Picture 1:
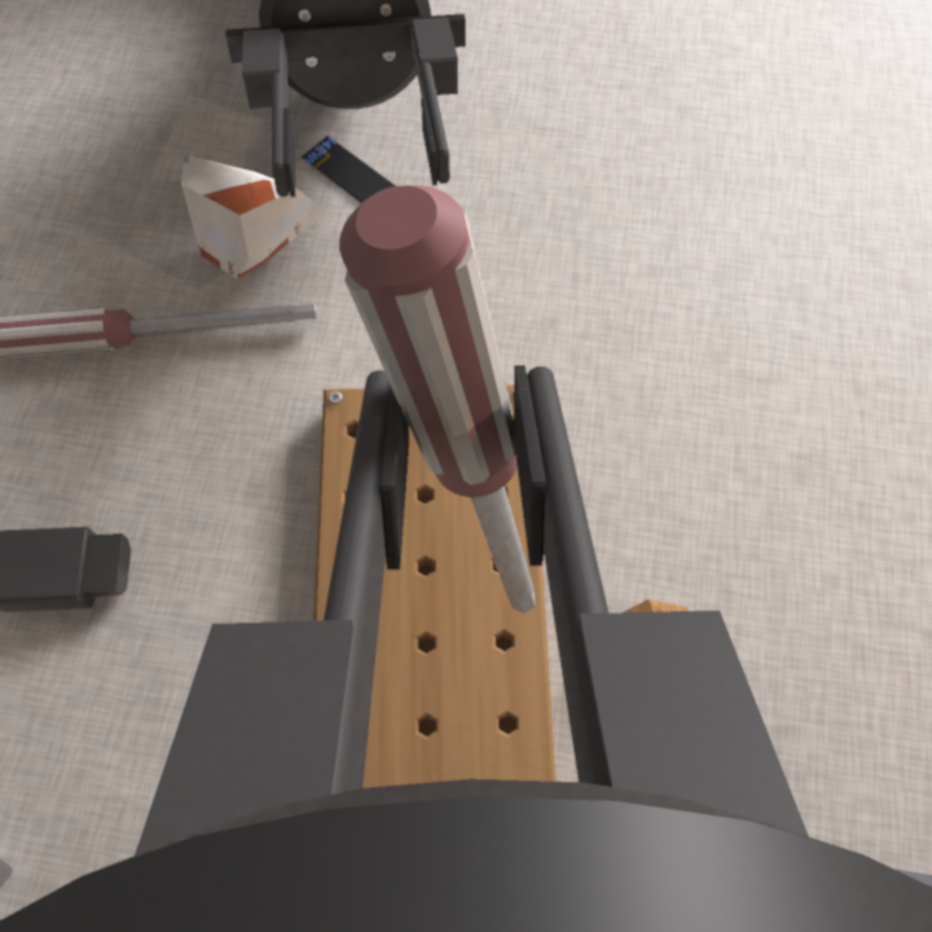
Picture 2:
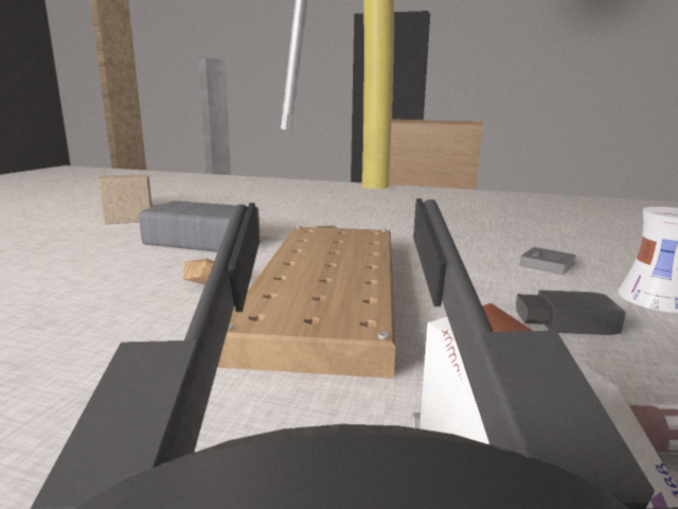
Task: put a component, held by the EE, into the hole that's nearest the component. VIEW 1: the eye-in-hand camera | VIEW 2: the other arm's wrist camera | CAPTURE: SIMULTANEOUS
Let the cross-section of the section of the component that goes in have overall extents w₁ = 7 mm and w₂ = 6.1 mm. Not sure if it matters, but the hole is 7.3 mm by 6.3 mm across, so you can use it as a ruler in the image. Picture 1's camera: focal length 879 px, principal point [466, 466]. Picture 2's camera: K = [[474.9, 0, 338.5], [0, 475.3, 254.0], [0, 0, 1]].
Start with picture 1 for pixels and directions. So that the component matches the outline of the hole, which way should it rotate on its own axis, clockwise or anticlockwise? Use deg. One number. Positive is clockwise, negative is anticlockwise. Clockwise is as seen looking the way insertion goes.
0
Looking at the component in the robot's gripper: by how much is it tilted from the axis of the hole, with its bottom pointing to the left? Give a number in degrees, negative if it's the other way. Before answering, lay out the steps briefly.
Bottom at [523, 601]
50 mm back along its center line: [499, 527]
If it were straight, that would be at [536, 542]
The difference has a component of 36.5 px to the left
At about 4.67 px/mm, that's 36.5 / 4.67 = 7.8 mm
Its tail end leans asin(7.8 / 50) = 9° that way, so its bottom points to the right
=> -9
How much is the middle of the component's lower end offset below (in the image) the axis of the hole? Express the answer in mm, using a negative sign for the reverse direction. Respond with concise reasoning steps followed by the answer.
Bottom at [523, 601], hole at [504, 641]
Gap along the axis ≈ 87.2 mm
Pushed straight in, it lands at [510, 663]
Its miss has a component of 22.3 px toward the bottom of the picture
Scale that way ≈ 2.8 px/mm
Offset = 22.3 / 2.8 = 8.0 mm
=> 8.0
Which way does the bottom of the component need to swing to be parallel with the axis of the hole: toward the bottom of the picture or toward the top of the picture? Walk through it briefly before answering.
Bottom at [523, 601]
50 mm back along its center line: [499, 527]
If it were straight, that would be at [536, 542]
The difference has a component of 15.9 px toward the top of the picture
At about 4.43 px/mm, that's 15.9 / 4.43 = 3.6 mm
Its tail end leans asin(3.6 / 50) = 4° that way, so its bottom points toward the bottom of the picture
=> Up
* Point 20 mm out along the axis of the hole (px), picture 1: [506, 628]
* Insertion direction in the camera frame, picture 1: [0.01, 0.39, 0.92]
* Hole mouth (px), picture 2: [289, 263]
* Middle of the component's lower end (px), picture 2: [286, 129]
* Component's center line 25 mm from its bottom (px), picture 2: [291, 88]
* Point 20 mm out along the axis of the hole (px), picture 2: [288, 234]
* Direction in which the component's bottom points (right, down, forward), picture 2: [-0.16, 0.91, 0.38]
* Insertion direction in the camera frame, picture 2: [-0.01, 0.95, 0.30]
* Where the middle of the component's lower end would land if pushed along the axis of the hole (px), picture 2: [288, 259]
